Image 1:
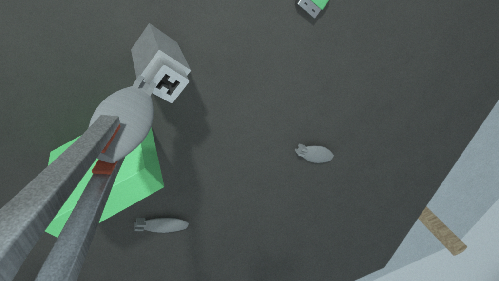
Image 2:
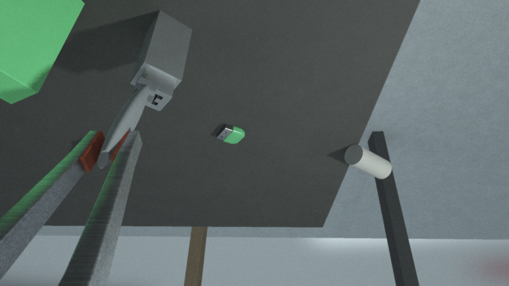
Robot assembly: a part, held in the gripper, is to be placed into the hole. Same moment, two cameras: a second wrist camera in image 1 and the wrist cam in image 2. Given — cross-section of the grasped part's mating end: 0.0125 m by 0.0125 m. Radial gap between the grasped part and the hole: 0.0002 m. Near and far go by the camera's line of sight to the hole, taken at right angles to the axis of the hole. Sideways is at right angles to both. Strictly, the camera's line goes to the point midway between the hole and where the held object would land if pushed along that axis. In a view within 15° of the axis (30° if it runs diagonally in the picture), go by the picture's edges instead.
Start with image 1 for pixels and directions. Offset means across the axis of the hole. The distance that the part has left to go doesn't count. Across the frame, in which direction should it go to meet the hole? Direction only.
right

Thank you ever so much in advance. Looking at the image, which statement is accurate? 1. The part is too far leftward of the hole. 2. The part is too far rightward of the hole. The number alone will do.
1

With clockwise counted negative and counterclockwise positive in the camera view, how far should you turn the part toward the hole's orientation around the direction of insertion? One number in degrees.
-10°

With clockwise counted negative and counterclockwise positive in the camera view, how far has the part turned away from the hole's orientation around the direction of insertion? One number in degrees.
+10°

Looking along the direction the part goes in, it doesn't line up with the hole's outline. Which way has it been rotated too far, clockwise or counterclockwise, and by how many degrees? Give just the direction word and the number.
counterclockwise 10

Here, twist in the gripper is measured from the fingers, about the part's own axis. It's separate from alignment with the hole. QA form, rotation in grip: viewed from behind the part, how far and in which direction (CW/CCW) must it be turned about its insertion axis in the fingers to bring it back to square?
29° CCW

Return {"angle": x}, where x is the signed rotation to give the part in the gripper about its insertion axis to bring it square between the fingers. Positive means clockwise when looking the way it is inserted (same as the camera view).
{"angle": -29}

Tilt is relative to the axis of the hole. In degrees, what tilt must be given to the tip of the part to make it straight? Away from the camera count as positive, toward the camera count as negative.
-5°

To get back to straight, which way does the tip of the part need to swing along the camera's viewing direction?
Toward the camera

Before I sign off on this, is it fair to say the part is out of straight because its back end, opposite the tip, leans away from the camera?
No

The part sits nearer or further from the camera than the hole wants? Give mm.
Nearer, 5.5 mm.

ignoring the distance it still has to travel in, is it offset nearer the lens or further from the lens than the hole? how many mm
nearer the lens, 5.5 mm

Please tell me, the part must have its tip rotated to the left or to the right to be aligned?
To the left.
